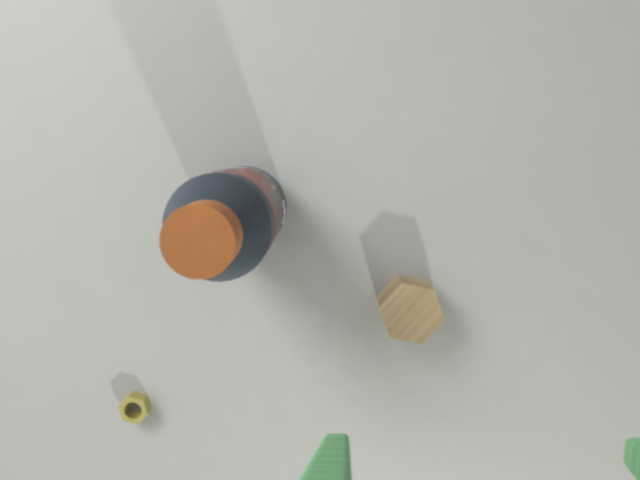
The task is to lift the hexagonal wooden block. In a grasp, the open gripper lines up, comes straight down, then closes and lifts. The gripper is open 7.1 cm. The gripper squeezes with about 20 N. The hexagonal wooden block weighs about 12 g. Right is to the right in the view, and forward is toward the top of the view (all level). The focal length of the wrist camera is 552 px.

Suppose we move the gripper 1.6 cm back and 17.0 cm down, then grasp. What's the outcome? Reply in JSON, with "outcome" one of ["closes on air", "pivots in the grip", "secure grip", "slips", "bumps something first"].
{"outcome": "secure grip"}

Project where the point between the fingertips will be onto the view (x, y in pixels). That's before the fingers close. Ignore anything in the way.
[401, 312]

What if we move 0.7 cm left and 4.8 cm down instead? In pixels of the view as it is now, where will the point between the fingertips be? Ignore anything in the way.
[427, 373]

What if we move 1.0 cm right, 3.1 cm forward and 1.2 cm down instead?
[516, 318]
